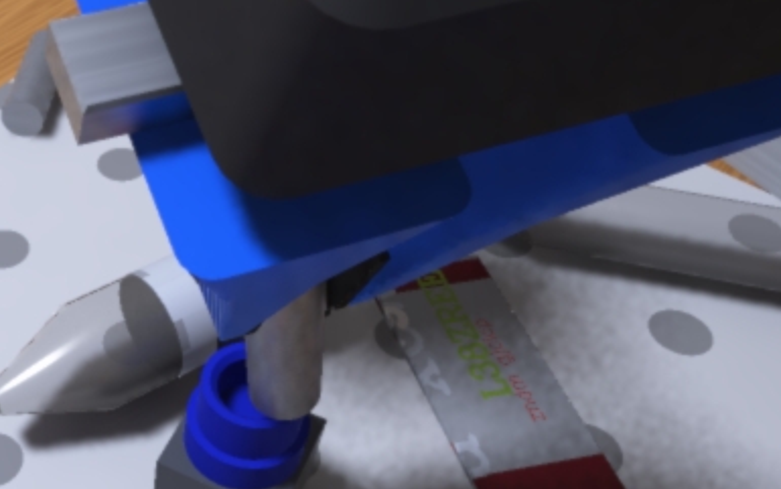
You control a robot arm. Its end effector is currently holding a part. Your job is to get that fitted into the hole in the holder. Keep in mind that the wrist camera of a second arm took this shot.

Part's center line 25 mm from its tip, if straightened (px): [306, 306]
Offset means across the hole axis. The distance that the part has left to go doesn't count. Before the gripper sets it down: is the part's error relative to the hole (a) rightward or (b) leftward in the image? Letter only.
a
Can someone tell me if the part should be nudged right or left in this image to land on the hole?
It should be nudged left.
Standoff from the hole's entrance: 1.4 mm
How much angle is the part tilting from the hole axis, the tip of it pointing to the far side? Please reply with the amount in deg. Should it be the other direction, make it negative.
6
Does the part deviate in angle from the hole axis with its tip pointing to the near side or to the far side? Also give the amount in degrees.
Far side, 6°
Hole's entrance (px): [255, 383]
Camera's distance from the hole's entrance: 19.7 cm
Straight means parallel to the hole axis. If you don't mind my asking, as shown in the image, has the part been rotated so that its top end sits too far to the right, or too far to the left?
Its top end sits 8° too far to the left.
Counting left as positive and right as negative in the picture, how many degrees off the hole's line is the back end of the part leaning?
8°
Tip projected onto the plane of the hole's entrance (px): [283, 393]
